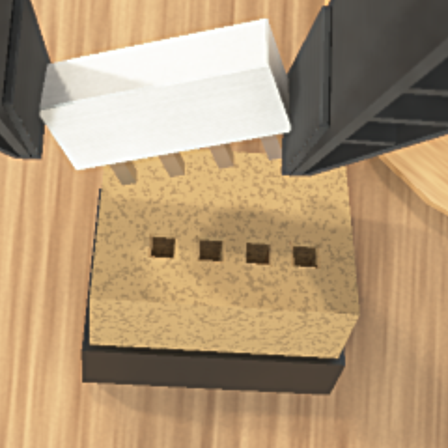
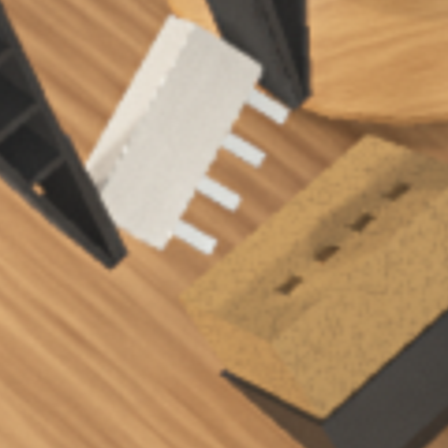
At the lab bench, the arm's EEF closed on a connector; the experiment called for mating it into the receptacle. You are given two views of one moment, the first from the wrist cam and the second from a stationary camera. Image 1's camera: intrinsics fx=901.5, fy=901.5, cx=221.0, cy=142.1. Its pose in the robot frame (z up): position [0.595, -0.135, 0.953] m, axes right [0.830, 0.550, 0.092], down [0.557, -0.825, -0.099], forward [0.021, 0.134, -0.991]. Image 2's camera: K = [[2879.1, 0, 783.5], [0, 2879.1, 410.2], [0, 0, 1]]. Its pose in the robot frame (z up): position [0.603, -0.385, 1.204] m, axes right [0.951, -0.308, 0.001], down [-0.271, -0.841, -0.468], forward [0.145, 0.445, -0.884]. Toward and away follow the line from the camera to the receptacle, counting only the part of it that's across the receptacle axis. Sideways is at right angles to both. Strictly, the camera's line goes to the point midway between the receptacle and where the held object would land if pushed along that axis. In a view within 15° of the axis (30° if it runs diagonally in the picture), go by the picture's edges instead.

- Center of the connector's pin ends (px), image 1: x=201, y=166
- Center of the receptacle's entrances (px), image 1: x=235, y=250
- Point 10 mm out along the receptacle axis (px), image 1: x=242, y=218
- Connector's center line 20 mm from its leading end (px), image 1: x=159, y=81
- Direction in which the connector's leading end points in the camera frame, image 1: [0.28, 0.61, 0.74]
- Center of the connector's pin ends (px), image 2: x=245, y=181
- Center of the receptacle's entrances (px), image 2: x=343, y=236
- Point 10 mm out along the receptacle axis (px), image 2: x=314, y=189
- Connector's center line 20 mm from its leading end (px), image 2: x=148, y=122
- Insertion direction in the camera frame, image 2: [0.39, 0.71, 0.58]
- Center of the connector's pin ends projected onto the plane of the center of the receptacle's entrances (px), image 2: x=295, y=257
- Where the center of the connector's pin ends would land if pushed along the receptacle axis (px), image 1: x=192, y=222
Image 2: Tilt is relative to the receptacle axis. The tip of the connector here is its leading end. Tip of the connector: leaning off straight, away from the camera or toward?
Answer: Away
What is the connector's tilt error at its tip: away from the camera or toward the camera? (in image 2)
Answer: The tip is off by 6° away from the camera.
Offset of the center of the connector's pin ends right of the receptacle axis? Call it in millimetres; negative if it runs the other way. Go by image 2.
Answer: -8
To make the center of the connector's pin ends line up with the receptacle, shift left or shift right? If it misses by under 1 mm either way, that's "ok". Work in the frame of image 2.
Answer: Right
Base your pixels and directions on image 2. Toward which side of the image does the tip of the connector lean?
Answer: Right
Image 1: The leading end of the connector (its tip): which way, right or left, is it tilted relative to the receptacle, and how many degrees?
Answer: Right, 23°
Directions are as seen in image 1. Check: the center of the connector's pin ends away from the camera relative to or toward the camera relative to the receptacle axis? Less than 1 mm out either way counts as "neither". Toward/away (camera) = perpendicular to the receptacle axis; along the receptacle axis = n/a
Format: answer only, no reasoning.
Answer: Away
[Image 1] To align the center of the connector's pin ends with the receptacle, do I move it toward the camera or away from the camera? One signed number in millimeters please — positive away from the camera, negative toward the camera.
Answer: -4
